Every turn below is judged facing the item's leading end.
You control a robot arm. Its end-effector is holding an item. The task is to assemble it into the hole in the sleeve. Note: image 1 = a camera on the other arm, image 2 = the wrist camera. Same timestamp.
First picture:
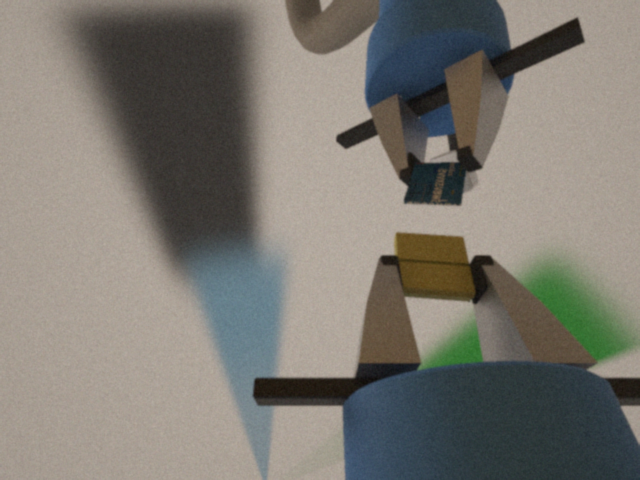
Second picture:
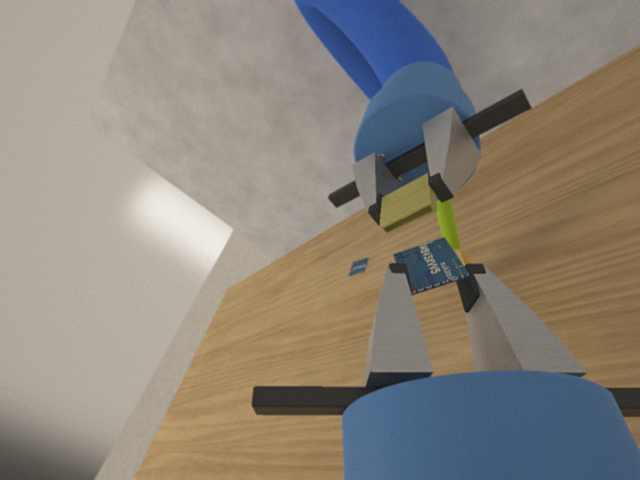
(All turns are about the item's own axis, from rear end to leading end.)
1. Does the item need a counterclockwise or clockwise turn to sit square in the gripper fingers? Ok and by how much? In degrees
23 degrees counterclockwise
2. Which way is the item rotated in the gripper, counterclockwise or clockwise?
Clockwise
